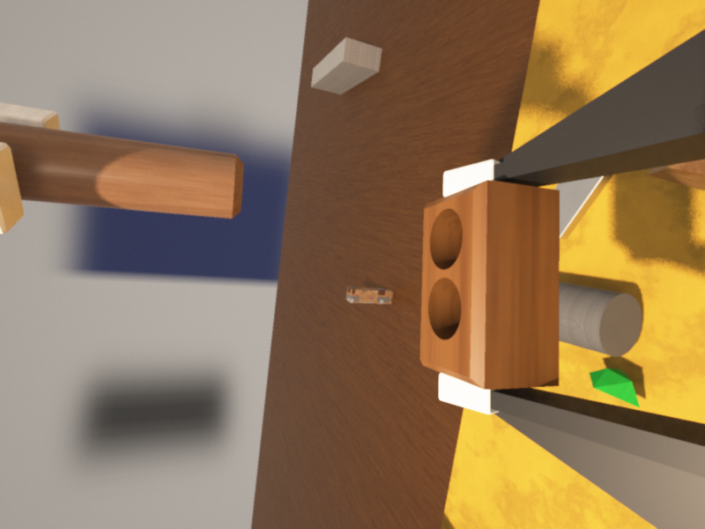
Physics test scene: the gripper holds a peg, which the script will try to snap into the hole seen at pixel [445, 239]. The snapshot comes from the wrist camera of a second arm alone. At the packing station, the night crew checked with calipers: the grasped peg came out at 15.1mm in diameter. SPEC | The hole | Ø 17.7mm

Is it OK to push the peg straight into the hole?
No. Move the peg 8 mm down in the image. Then slide it straight in.
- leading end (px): [241, 187]
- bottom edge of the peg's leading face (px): [240, 211]
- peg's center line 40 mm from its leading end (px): [42, 165]
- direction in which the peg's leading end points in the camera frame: [0.95, 0.06, 0.31]
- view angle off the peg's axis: 88°
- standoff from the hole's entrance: 57 mm
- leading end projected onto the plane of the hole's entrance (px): [449, 211]
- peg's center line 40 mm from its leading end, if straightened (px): [42, 165]
